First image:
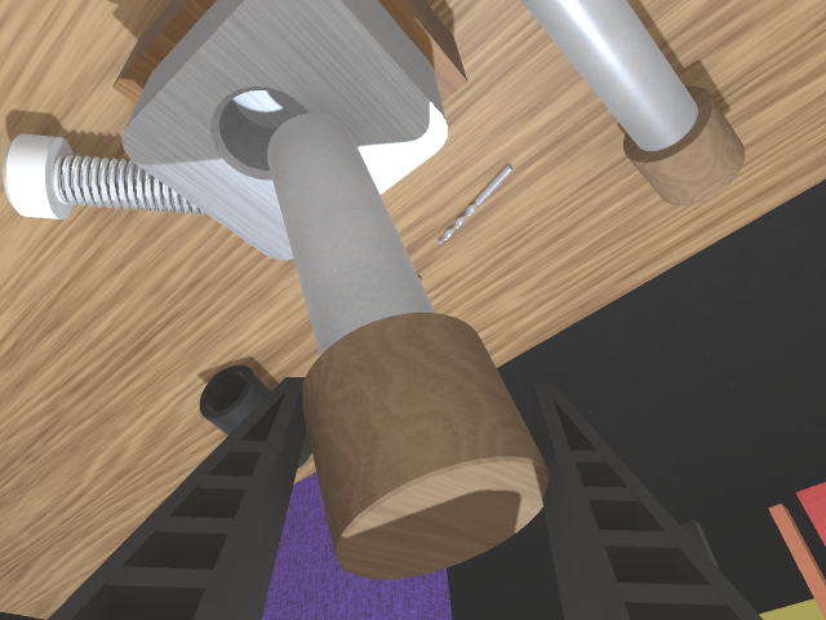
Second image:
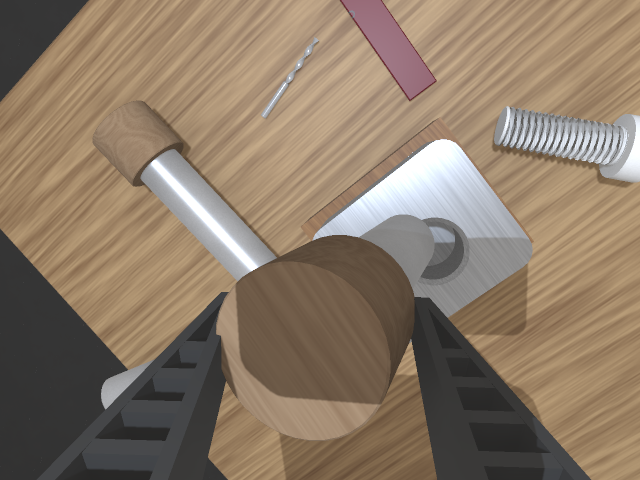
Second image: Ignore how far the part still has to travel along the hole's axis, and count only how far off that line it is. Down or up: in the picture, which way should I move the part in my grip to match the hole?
down
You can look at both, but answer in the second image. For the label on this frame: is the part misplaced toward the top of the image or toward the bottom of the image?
Top
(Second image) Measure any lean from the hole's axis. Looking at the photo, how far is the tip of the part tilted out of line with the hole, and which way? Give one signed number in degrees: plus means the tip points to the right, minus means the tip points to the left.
12.8°
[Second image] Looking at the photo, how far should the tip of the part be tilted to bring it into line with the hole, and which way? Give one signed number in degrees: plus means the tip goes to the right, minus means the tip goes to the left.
-12.8°
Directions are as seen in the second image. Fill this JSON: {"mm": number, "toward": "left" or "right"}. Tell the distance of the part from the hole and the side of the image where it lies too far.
{"mm": 12.3, "toward": "left"}
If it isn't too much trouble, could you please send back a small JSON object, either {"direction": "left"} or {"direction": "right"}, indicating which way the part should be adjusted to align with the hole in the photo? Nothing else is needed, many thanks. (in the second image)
{"direction": "right"}
